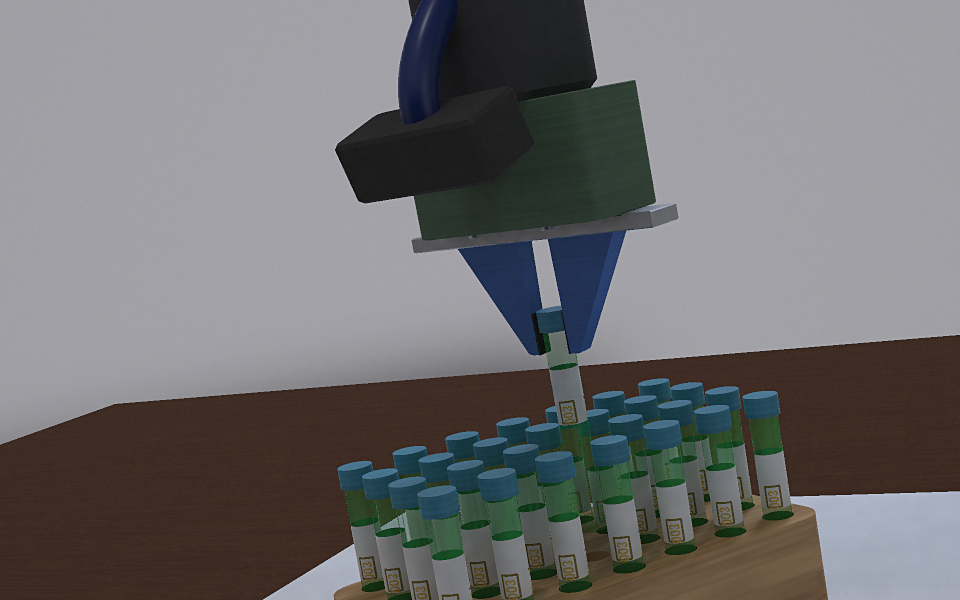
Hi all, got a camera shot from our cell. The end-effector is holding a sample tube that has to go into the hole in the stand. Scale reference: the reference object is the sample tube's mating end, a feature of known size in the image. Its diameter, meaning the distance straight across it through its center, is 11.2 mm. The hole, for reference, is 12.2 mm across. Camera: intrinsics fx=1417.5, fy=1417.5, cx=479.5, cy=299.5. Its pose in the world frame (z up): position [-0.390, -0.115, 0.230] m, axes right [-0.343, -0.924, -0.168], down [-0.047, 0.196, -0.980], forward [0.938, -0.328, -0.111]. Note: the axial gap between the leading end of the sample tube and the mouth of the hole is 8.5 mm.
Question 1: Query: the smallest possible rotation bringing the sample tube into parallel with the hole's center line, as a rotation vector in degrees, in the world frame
[1, 0, 0]

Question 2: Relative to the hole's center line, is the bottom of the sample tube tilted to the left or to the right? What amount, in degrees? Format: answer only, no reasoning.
1° right

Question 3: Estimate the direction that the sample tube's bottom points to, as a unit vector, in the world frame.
[0.01, -0.01, -1.00]

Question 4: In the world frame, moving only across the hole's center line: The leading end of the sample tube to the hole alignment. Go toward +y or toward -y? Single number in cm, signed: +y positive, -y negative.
0.38

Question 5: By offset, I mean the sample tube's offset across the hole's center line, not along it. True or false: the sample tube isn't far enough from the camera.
False

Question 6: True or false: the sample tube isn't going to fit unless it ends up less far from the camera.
True

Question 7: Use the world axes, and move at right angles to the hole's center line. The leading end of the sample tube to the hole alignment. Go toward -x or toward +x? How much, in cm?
0.71 cm -x
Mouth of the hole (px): (594, 556)
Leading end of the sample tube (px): (592, 528)
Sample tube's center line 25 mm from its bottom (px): (581, 466)
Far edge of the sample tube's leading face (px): (591, 525)
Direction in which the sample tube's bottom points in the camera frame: [0.18, 0.98, 0.12]
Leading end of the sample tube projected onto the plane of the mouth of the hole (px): (595, 549)
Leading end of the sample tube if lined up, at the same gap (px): (590, 535)
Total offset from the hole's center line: 0.81 cm
